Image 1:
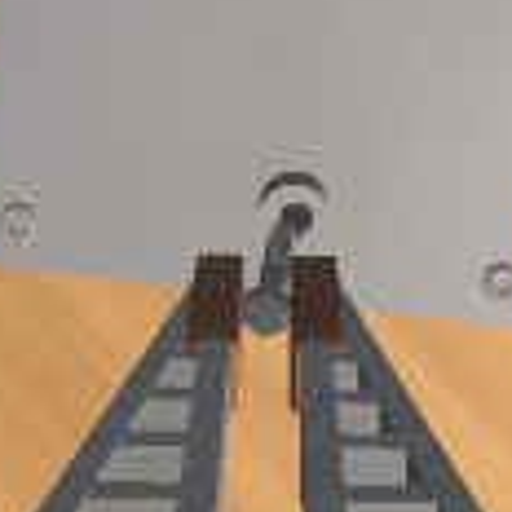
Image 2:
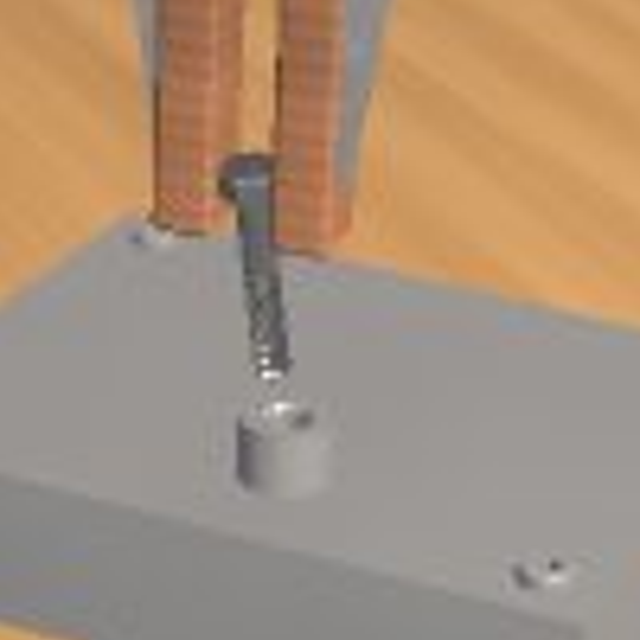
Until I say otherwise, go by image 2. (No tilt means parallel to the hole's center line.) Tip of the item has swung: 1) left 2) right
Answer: 2
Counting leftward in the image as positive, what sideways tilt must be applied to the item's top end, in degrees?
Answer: -8°
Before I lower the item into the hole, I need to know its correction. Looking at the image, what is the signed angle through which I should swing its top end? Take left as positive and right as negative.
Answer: -8°
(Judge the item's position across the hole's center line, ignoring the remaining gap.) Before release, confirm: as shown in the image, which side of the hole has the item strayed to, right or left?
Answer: Left
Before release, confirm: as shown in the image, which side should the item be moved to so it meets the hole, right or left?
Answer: Right
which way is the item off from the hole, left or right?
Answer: left
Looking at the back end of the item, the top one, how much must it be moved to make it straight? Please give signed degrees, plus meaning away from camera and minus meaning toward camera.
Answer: +7°
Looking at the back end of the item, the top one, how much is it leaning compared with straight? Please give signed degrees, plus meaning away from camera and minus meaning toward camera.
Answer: -7°
